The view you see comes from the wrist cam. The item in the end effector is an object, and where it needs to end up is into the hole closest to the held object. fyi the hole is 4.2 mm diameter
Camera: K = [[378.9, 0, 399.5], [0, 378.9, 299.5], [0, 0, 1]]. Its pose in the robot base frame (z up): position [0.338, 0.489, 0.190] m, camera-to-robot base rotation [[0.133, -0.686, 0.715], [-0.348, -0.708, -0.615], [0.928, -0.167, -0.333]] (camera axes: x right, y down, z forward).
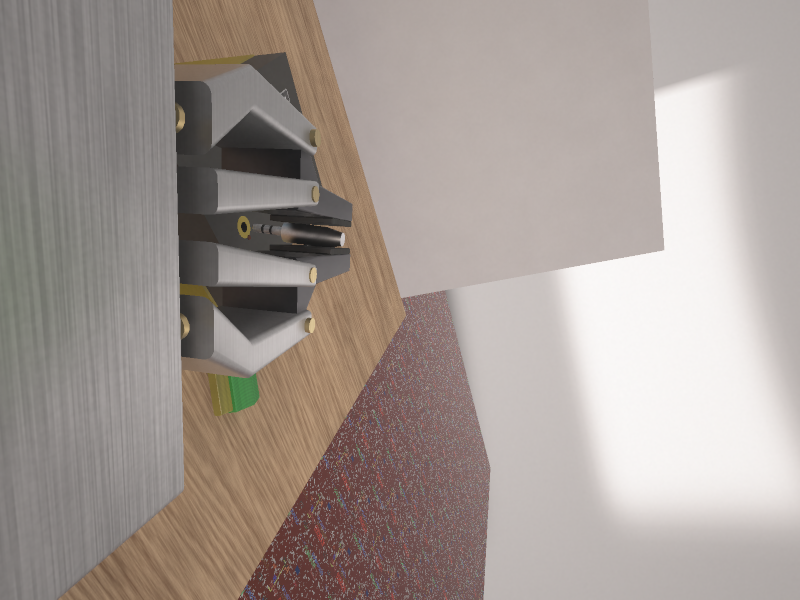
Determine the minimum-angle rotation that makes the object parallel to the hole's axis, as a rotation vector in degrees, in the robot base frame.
[-7, 5, 1]

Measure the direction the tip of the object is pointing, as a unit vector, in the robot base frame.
[0.08, 0.36, -0.93]

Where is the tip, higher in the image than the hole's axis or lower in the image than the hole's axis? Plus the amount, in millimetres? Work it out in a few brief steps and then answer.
Tip at (253, 227), hole at (244, 227)
Gap along the axis ≈ 3.1 mm
Pushed straight in, it lands at (246, 227)
Its miss has a component of 0.8 px toward the bottom of the picture
Scale that way ≈ 2.52 px/mm
Offset = 0.8 / 2.52 = 0.3 mm
So: 0.3 mm lower

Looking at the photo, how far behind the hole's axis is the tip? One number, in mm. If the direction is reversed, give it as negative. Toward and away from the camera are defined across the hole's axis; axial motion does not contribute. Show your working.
Tip at (253, 227), hole at (244, 227)
Gap along the axis ≈ 3.1 mm
Pushed straight in, it lands at (246, 227)
Its miss has a component of 2.8 px away from the viewer
Scale that way ≈ 1.4 px/mm
Offset = 2.8 / 1.4 = 2.0 mm
So: +2.0

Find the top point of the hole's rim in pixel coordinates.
(243, 221)

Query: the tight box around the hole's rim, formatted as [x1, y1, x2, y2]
[240, 221, 247, 232]

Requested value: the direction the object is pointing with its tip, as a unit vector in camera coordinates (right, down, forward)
[-0.98, -0.15, 0.15]

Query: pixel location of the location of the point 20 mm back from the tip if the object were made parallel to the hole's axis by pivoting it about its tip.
(299, 226)

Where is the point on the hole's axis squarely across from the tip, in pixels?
(251, 226)
